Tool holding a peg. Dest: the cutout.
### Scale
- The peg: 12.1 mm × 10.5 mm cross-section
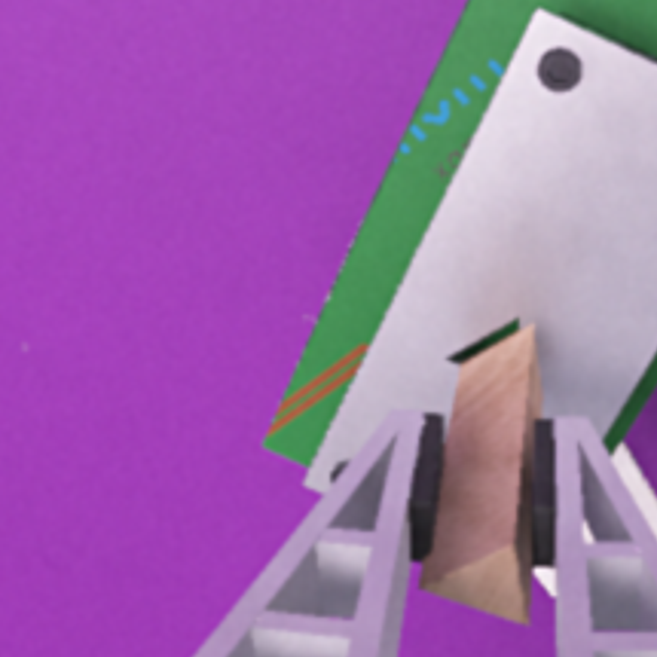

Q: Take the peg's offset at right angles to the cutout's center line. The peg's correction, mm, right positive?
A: -2.1 mm
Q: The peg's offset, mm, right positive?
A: 2.1 mm
